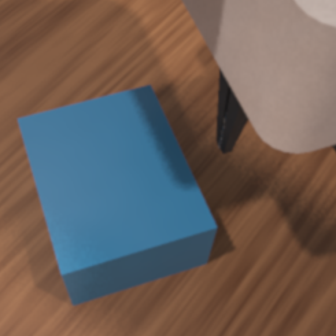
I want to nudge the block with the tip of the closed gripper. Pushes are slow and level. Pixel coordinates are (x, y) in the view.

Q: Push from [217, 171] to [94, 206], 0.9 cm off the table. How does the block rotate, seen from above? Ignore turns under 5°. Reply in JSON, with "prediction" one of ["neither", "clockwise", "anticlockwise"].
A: {"prediction": "neither"}
